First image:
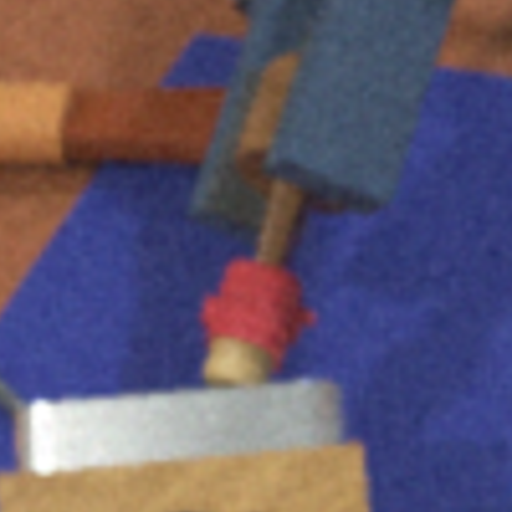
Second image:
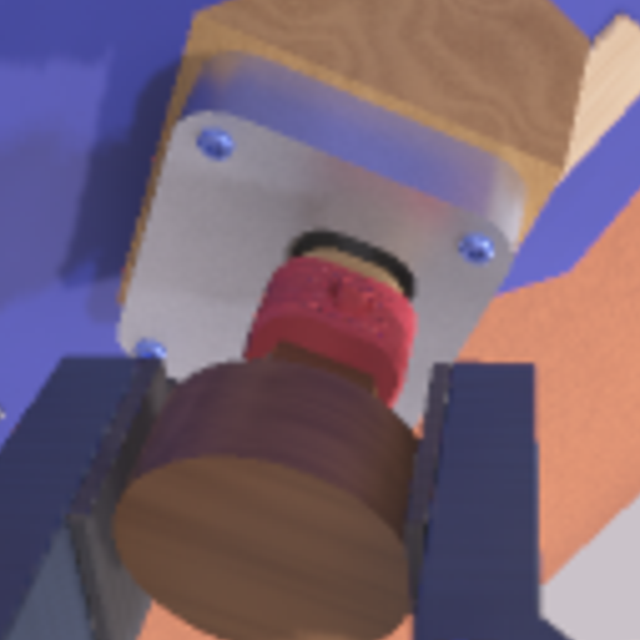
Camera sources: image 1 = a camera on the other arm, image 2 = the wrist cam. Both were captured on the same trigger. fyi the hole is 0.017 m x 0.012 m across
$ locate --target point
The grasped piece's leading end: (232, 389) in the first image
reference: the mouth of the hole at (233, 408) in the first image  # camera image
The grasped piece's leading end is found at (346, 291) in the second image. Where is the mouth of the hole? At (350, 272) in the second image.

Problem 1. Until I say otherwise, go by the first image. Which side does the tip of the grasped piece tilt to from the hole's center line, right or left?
left
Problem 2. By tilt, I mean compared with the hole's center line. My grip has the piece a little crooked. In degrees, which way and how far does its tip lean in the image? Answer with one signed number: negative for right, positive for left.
21°
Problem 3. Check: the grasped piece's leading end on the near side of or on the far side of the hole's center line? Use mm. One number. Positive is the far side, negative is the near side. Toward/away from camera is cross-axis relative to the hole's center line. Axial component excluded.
-0.2
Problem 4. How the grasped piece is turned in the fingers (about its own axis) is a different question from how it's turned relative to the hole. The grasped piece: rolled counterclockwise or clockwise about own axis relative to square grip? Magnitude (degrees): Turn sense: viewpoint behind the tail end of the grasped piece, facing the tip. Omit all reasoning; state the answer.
clockwise, 24 degrees
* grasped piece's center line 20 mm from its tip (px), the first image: (263, 289)
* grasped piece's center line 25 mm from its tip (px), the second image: (319, 382)
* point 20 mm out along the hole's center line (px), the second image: (318, 382)
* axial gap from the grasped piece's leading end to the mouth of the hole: 3.4 mm
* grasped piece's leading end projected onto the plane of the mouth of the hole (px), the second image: (351, 273)
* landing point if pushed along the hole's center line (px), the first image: (233, 408)
